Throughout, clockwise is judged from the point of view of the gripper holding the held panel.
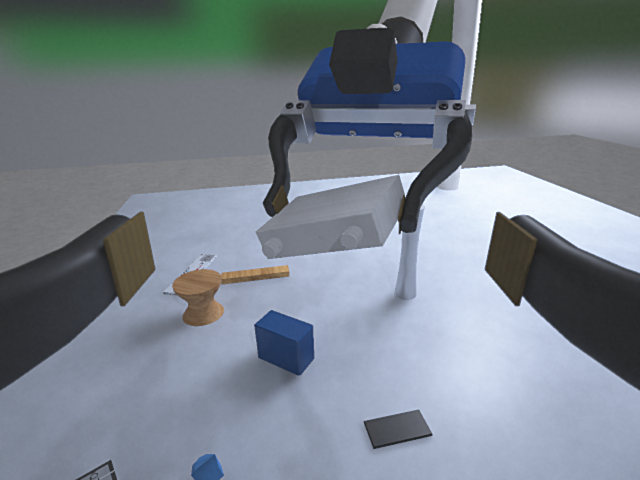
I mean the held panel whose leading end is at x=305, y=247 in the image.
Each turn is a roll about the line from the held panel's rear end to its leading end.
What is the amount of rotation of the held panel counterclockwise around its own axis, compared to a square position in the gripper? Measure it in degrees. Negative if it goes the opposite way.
-18
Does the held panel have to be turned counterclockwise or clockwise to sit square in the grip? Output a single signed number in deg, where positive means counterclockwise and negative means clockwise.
18
